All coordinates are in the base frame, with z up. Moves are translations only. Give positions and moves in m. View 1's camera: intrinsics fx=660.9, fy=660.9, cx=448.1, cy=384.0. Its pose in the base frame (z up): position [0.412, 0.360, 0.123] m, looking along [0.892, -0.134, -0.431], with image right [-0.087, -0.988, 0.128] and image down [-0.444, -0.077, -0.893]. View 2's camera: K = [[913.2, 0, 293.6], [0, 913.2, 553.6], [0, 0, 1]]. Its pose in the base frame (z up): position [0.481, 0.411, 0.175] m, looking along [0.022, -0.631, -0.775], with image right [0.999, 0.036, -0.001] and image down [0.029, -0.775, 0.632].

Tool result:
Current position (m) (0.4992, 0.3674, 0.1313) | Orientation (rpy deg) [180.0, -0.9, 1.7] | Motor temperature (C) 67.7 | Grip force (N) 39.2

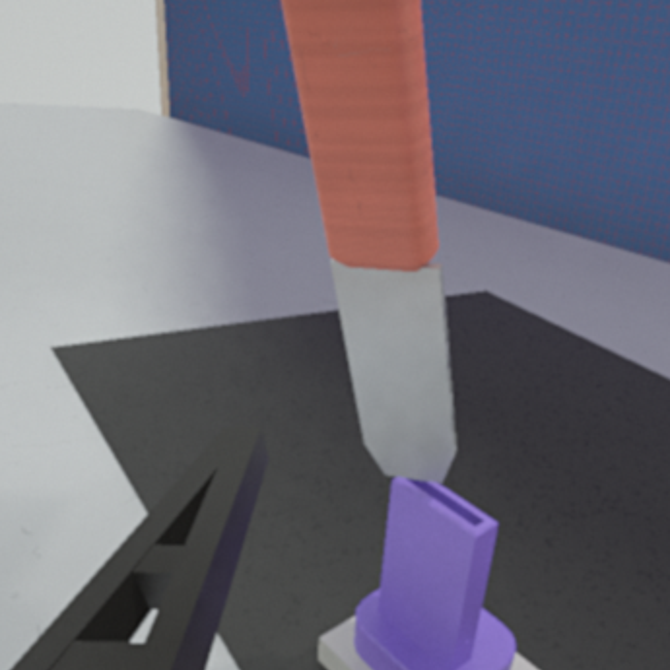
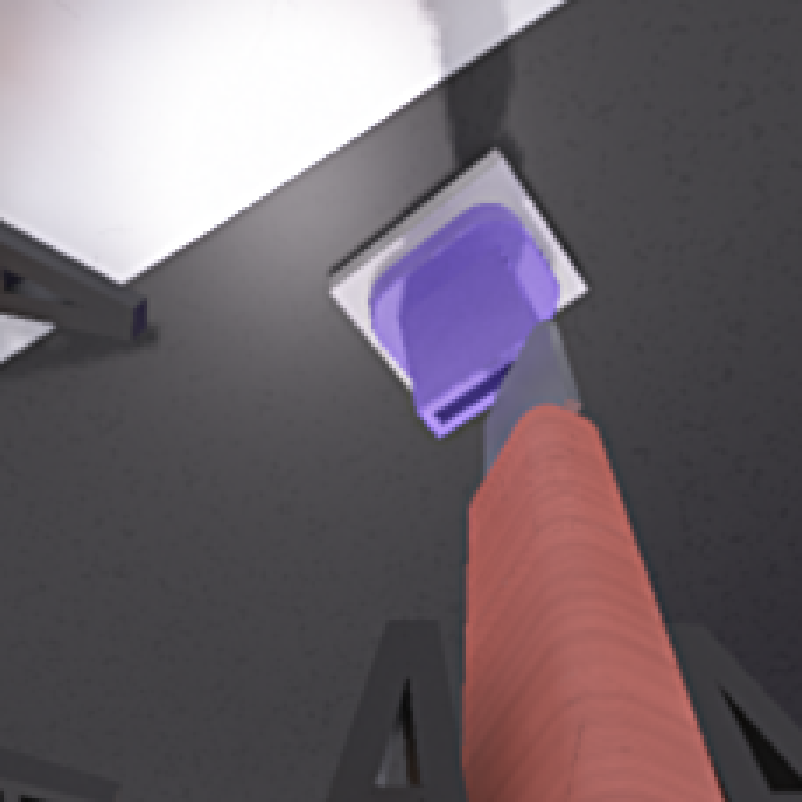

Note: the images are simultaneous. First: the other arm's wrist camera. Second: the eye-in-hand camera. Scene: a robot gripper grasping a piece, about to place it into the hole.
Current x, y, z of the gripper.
(0.4992, 0.3674, 0.1313)
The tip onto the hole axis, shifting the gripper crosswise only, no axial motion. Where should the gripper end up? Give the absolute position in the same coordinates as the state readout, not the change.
(0.4960, 0.3616, 0.1313)
